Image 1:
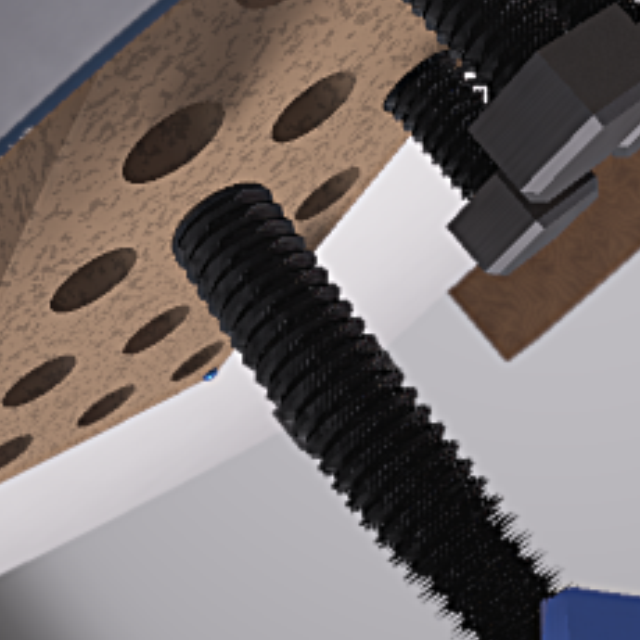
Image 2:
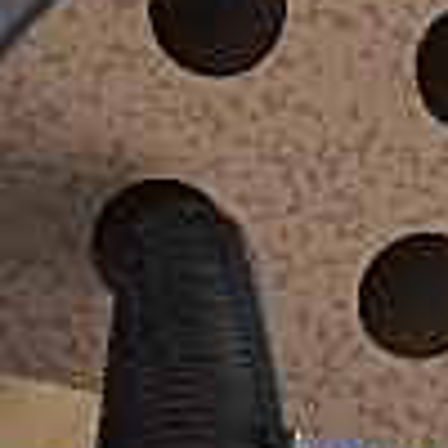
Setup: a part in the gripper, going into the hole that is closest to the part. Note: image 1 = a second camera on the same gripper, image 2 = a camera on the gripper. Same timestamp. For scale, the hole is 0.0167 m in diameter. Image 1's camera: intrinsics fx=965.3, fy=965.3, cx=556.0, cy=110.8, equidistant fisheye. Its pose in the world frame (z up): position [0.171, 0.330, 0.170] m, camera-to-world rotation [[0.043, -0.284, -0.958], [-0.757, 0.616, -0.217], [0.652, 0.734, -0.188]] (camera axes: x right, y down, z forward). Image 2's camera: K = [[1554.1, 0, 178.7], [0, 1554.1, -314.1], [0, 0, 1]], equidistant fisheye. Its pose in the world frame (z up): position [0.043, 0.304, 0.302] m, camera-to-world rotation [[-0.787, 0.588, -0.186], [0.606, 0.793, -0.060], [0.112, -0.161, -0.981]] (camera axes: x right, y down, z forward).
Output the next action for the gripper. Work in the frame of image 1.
Tilt the part's tail end 2.2° to the right and 8.7° further from the camera, pivoting on its leading end. Shift the part 1.1 mm to the right and 1.7 mm nearer to the camera. Then guide it straight in.
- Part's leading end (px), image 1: [219, 219]
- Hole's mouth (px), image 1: [174, 143]
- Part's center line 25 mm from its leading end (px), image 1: [323, 370]
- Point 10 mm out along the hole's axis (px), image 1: [214, 200]
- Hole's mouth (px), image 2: [160, 245]
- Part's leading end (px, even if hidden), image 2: [188, 265]
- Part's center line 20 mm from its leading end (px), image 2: [189, 327]
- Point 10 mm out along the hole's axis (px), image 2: [168, 262]
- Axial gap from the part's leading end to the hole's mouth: 11.9 mm
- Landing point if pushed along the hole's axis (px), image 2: [176, 245]
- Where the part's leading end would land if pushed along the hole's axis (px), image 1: [171, 152]
